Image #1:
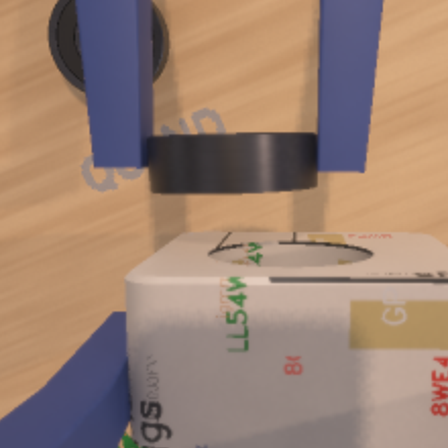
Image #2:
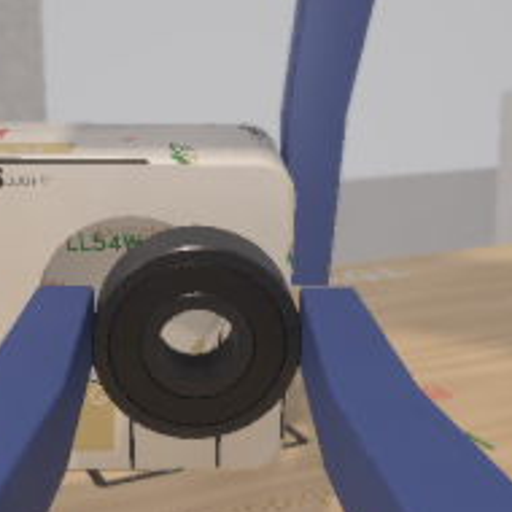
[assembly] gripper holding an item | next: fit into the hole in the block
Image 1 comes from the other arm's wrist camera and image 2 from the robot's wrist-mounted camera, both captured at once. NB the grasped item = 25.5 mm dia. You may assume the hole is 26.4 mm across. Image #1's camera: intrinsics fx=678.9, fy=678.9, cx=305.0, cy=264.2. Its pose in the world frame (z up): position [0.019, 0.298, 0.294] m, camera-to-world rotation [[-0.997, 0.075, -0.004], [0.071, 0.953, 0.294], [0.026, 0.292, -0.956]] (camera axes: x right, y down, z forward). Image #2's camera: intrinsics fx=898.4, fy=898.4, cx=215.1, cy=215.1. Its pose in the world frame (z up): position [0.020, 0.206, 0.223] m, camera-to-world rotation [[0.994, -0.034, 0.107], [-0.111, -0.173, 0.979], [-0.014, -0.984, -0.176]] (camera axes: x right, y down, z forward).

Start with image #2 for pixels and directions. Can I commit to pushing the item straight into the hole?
No. Move the item 8.5 mm left and 2.9 mm to the far side. Then push it straight in.
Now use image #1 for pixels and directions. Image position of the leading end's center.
[234, 188]
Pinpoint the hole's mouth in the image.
[291, 252]
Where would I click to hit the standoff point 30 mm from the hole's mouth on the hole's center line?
[291, 58]
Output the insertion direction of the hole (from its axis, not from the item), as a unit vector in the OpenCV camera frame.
[-0.01, 0.98, 0.17]
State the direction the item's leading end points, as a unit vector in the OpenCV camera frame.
[0.02, 0.98, 0.17]
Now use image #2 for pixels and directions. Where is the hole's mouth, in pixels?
[132, 305]
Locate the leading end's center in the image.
[194, 319]
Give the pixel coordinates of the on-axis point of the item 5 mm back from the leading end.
[196, 336]
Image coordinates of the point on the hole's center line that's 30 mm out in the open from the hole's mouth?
[117, 413]
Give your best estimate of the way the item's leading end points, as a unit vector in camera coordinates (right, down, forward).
[-0.06, -0.29, 0.95]
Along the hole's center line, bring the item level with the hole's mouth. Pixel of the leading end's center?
[193, 289]
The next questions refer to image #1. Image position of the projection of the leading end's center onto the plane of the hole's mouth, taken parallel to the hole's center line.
[235, 254]
